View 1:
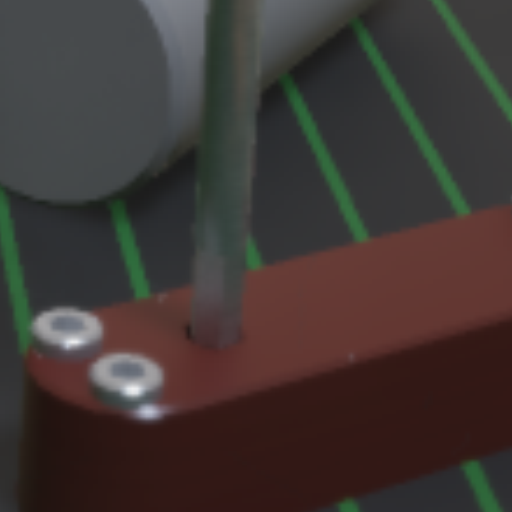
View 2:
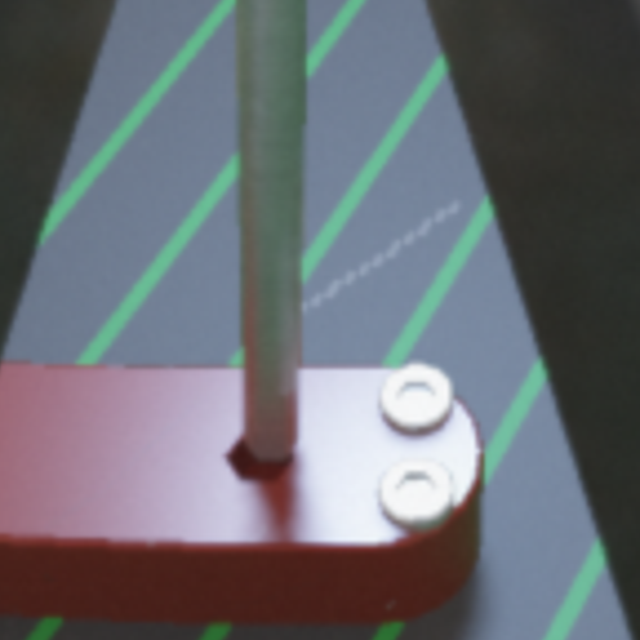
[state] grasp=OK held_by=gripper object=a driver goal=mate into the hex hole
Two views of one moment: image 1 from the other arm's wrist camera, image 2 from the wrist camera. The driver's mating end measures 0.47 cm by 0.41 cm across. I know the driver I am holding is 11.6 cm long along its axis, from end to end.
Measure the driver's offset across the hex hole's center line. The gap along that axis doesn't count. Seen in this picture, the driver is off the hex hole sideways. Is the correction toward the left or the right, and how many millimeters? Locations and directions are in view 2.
Toward the left, 1.2 mm
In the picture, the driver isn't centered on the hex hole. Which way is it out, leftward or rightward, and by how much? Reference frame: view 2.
Rightward, 1.2 mm
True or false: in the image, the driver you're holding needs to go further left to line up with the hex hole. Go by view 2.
True
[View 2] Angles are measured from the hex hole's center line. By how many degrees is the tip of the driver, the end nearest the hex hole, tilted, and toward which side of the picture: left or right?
5° to the left
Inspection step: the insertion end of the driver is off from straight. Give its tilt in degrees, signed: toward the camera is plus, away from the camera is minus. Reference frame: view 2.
2°
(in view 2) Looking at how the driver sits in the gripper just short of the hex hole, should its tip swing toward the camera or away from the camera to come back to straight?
Its tip should swing 2° away from the camera.
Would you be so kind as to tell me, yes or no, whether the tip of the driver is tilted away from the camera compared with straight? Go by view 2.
No
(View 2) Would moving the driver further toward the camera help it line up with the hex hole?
Yes
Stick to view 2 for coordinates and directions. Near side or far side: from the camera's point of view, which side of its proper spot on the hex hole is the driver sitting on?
Far side
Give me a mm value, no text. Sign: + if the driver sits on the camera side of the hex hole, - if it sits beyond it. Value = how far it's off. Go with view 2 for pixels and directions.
-1.2
